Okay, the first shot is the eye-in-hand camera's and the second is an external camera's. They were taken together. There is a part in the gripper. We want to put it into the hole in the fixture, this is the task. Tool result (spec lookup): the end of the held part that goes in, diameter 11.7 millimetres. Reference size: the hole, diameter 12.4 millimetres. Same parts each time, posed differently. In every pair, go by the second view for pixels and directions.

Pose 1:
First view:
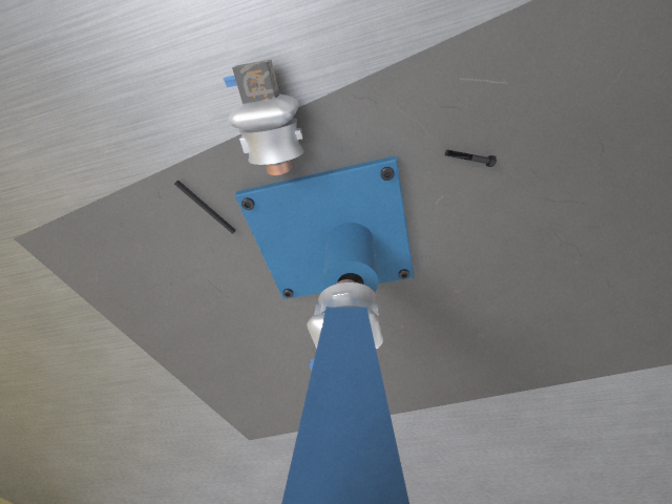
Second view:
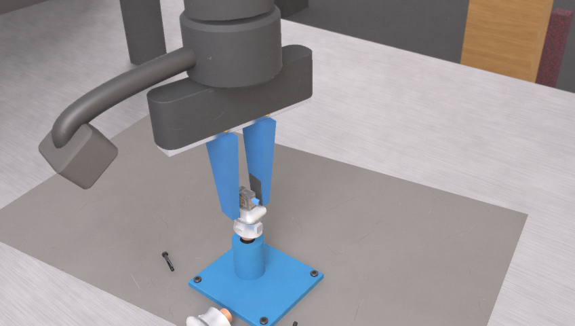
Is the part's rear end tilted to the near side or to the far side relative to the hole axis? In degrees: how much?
near side, 1.2°
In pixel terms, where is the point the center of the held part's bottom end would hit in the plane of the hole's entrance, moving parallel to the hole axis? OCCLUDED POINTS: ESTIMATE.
(248,239)

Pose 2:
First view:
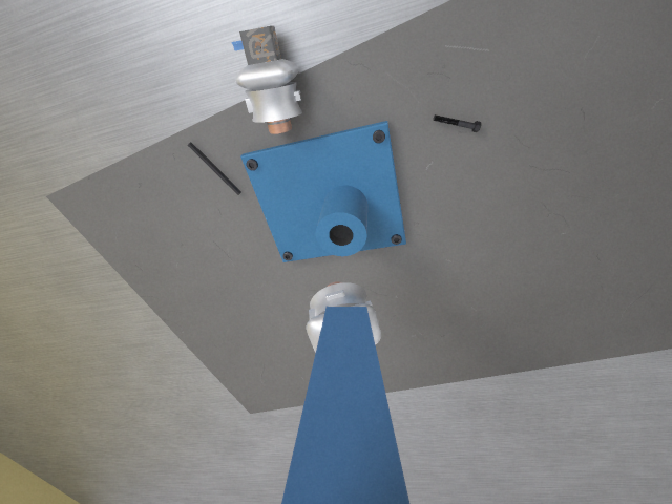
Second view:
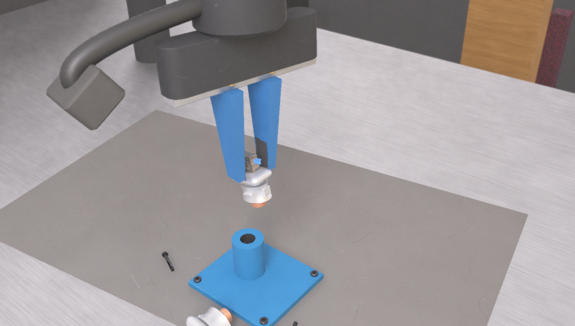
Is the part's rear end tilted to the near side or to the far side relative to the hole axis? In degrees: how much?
far side, 9.1°
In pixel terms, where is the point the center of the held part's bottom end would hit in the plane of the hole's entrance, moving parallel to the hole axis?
(261,231)
